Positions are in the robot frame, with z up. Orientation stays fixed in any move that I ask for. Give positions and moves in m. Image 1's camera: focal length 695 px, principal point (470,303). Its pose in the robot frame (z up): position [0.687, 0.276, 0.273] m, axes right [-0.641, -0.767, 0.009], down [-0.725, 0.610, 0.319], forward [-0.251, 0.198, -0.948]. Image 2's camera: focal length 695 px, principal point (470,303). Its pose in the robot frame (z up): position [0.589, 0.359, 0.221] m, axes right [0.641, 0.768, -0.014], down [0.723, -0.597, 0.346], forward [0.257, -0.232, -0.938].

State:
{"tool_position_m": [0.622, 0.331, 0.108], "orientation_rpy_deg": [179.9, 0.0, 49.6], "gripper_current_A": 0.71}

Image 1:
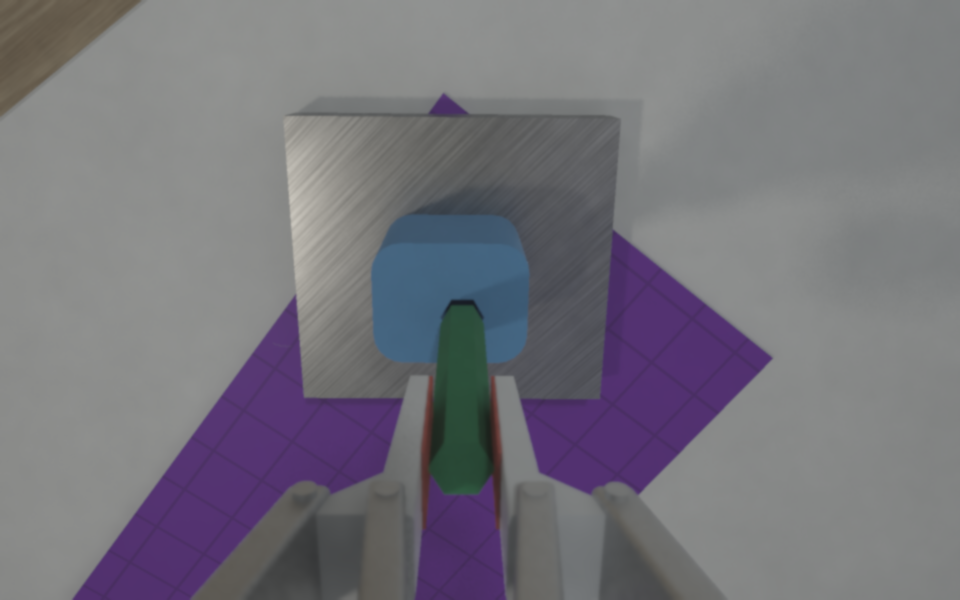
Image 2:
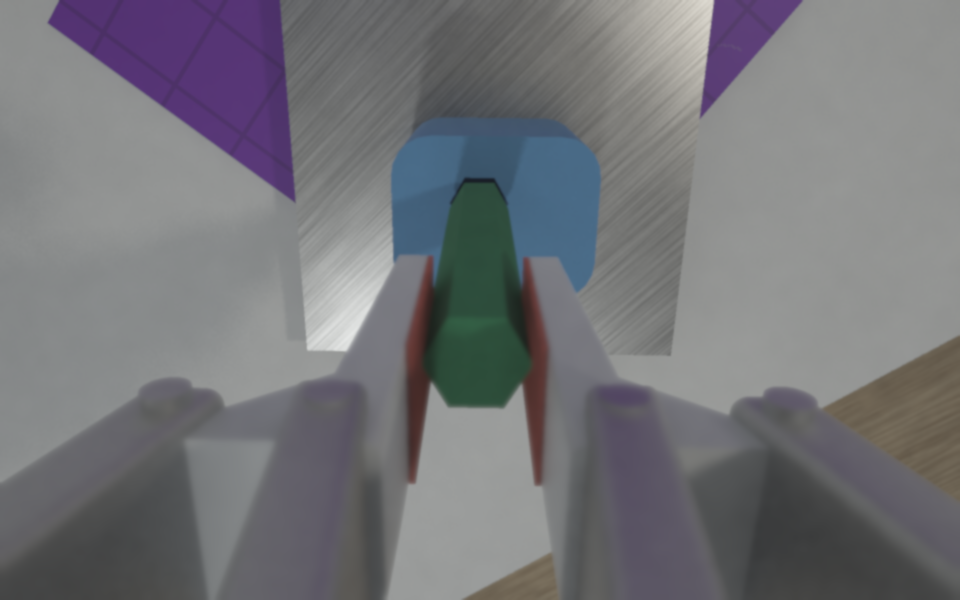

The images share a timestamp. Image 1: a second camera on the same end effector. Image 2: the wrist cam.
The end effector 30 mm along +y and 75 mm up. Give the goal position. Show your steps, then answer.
Now at [0.622, 0.331, 0.108]
Move by [0.000, 0.030, 0.075]
x: 0.622 + 0.000 = 0.622
y: 0.331 + 0.030 = 0.361
z: 0.108 + 0.075 = 0.183
=> [0.622, 0.361, 0.183]
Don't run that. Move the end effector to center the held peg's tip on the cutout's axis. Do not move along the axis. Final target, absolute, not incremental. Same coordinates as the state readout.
[0.622, 0.331, 0.108]
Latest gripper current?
0.71 A
